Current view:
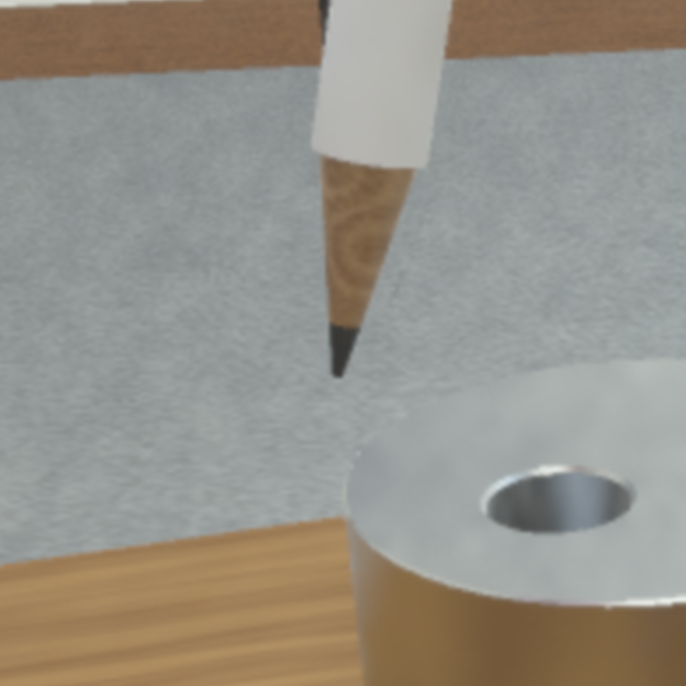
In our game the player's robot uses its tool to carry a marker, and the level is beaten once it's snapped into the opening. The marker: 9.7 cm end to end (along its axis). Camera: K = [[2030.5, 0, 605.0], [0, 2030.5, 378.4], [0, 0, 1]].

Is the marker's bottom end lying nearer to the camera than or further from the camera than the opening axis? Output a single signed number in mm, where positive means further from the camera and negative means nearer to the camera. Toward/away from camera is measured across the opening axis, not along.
-5.1
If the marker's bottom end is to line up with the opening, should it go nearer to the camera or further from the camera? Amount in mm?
further, 5.1 mm
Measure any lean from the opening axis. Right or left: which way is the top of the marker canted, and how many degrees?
Right, 13.3 degrees
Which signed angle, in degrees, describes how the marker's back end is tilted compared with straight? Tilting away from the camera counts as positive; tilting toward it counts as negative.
+5.2°
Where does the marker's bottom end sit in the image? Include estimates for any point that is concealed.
[337, 376]
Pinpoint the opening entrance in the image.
[558, 498]
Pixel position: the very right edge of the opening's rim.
[630, 491]
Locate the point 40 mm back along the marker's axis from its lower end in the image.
[389, 14]
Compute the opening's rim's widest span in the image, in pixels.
145 px
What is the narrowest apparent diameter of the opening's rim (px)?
62 px
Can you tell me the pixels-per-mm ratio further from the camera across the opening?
3.7
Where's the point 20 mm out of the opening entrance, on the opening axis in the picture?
[548, 339]
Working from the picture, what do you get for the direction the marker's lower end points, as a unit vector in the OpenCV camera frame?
[-0.17, 0.95, 0.27]
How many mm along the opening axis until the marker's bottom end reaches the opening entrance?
19.7 mm
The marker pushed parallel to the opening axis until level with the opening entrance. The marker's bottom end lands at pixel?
[354, 536]
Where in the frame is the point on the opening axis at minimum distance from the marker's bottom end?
[548, 341]
